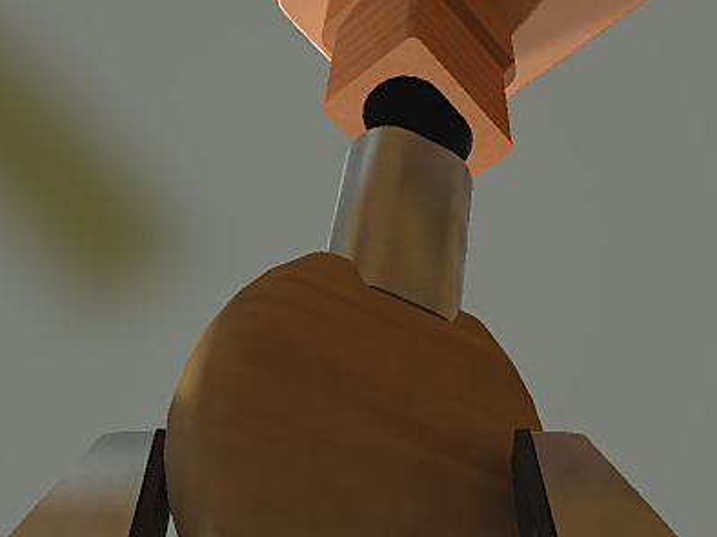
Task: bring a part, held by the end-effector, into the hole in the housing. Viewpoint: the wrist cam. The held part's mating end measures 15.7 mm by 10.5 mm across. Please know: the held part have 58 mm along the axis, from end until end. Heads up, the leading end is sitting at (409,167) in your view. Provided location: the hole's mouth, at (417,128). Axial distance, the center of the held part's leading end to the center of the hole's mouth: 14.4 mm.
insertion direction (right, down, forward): [0.07, -0.60, 0.79]
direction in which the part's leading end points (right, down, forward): [0.14, -0.75, 0.65]
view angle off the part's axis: 43.3 degrees
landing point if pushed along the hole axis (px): (411,109)
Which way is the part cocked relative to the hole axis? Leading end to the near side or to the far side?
near side
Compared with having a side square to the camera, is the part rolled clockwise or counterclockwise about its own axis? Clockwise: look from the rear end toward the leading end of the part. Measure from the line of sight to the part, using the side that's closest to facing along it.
clockwise
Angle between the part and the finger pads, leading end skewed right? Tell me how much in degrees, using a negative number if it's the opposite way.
8.2
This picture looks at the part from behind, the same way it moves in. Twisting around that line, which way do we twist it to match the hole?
Clockwise.
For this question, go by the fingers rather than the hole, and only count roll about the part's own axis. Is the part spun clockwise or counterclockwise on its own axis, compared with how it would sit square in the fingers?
clockwise
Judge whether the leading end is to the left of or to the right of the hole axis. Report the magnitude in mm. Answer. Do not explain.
left, 0.9 mm
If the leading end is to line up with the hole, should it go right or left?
right
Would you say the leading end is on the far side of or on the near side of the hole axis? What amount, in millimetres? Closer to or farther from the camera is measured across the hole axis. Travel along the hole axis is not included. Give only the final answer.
near side, 2.8 mm
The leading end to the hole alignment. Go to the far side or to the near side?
far side
